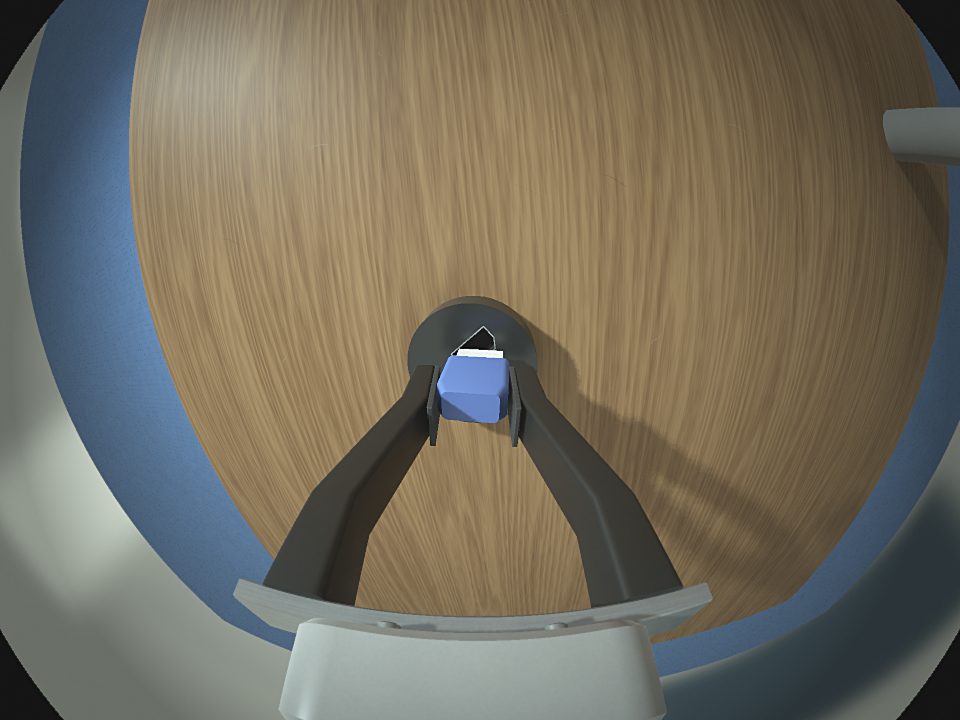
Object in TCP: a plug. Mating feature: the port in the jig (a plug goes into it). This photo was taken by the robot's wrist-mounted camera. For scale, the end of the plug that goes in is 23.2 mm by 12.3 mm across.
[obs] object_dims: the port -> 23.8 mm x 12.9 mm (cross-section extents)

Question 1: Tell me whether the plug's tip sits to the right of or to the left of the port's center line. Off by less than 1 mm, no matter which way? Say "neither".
Right

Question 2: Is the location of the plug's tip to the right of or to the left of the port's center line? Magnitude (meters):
0.004 m right

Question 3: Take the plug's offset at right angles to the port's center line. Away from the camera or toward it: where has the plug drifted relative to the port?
Away from it

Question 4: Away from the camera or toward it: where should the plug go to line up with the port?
Toward it

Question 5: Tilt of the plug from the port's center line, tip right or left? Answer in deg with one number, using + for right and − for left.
0.0

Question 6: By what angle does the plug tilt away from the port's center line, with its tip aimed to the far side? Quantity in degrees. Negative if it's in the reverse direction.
0.0

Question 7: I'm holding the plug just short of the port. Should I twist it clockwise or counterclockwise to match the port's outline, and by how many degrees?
Counterclockwise, 44.3 degrees.

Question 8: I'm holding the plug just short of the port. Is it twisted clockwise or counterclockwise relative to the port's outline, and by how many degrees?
Clockwise, 44.3 degrees.
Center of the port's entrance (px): (475, 349)
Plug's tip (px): (480, 360)
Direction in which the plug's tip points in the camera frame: [0.09, -0.40, 0.91]
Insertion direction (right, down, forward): [0.09, -0.40, 0.91]
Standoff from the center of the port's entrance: 0.007 m
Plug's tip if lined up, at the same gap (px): (474, 353)
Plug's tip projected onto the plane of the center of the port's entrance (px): (481, 355)
